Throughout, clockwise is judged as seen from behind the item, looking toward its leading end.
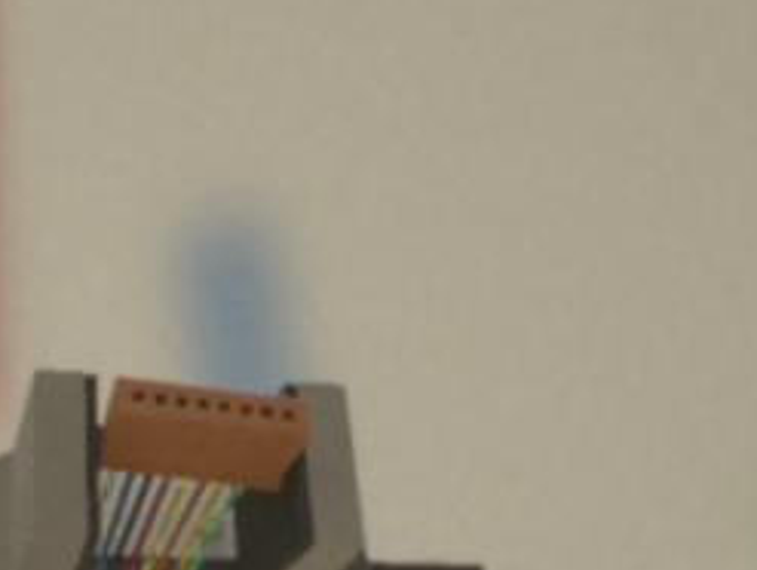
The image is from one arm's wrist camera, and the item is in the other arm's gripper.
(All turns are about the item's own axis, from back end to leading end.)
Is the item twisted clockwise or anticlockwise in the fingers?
anticlockwise
